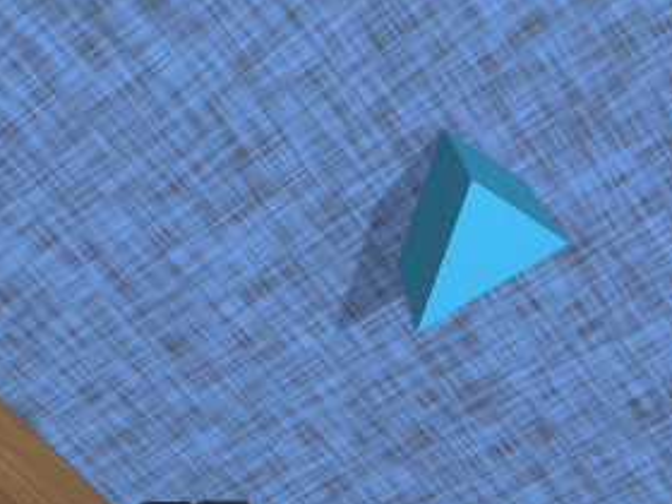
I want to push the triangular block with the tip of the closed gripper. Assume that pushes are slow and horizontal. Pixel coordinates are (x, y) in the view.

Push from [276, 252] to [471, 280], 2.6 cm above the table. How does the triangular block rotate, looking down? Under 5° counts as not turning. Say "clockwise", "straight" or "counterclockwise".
counterclockwise
